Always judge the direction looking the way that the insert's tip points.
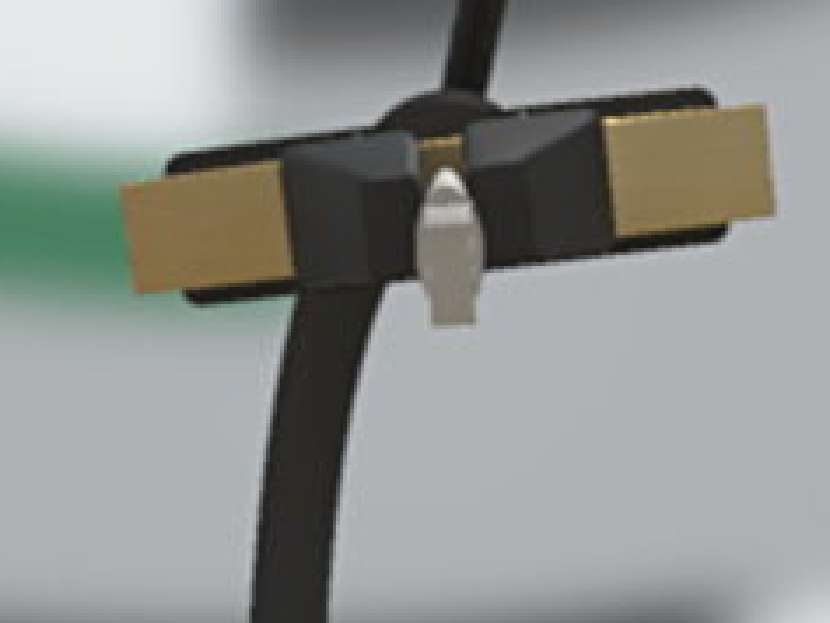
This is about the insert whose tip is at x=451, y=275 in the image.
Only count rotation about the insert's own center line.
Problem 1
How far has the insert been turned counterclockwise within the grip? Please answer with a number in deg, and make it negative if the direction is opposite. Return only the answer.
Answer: 4
